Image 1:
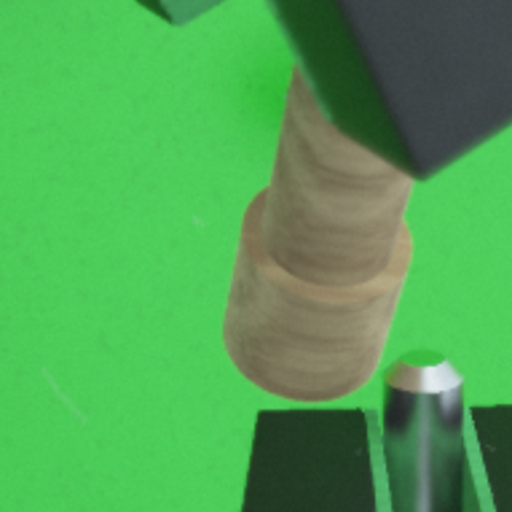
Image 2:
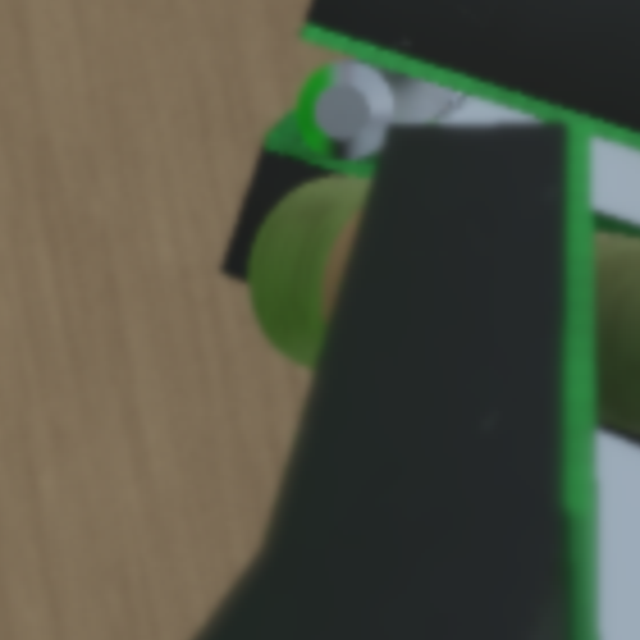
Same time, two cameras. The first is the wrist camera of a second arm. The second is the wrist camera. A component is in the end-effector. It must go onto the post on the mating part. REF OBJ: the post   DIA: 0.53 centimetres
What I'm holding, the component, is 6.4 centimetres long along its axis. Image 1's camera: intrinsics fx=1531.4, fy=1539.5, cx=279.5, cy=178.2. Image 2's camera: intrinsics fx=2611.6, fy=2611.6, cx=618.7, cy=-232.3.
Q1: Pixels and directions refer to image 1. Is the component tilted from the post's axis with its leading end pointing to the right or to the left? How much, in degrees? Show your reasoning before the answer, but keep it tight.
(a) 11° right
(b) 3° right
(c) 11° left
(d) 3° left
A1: Leading end at [301, 339]
10 mm back along its center line: [328, 229]
If it were straight, that would be at [299, 183]
The difference has a component of 31.8 px to the right
At about 17.08 px/mm, that's 31.8 / 17.08 = 1.9 mm
Its back end leans asin(1.9 / 10) = 11° that way, so its leading end points to the left
Answer: c
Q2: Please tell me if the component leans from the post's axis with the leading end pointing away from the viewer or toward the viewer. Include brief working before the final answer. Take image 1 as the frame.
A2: If it were straight, the component would be seen about 68° from end-on
It's seen about 40° from end-on
Its back end leans 68 - 40 = 28° toward the viewer, so its leading end points away from the viewer
Answer: Away
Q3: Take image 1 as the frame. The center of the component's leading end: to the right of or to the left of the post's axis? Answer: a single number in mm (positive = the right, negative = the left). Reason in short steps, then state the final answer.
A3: Leading end at [301, 339], post at [423, 358]
Gap along the axis ≈ 2.5 mm
Pushed straight on, it lands at [302, 376]
Its miss has a component of 121.0 px to the left
Scale that way ≈ 15.9 px/mm
Offset = 121.0 / 15.9 = 7.6 mm
Answer: -7.6
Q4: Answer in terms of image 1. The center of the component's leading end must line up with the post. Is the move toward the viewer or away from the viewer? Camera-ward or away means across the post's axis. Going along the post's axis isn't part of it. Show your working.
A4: Leading end at [301, 339], post at [423, 358]
Gap along the axis ≈ 2.5 mm
Pushed straight on, it lands at [302, 376]
Its miss has a component of 19.3 px toward the viewer
Scale that way ≈ 6.4 px/mm
Offset = 19.3 / 6.4 = 3.0 mm
Answer: Away
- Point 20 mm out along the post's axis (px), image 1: [425, 48]
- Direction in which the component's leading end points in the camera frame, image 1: [-0.15, 0.70, 0.70]
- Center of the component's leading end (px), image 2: [335, 273]
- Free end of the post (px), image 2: [342, 111]
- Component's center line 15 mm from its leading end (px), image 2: [468, 299]
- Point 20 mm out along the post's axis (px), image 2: [297, 127]
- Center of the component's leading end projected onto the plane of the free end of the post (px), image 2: [340, 268]
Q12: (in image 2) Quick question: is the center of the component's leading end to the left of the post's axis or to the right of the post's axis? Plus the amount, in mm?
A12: 0.0 mm
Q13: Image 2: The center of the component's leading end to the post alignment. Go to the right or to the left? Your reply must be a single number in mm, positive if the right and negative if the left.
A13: 0.0
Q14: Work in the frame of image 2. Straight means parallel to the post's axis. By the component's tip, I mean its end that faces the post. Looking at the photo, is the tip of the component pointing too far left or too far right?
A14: It's pointing too far left.
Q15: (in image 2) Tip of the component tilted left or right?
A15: Left
